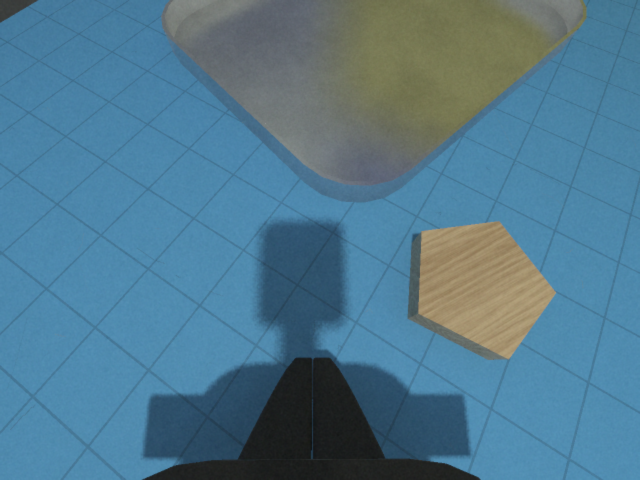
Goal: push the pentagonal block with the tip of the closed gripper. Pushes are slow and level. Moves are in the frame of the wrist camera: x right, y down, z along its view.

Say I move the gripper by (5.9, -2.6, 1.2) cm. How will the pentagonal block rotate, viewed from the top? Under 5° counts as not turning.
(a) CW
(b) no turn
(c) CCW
b

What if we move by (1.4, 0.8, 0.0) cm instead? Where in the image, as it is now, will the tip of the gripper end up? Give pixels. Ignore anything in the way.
(346, 388)

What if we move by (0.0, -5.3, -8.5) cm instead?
(297, 247)
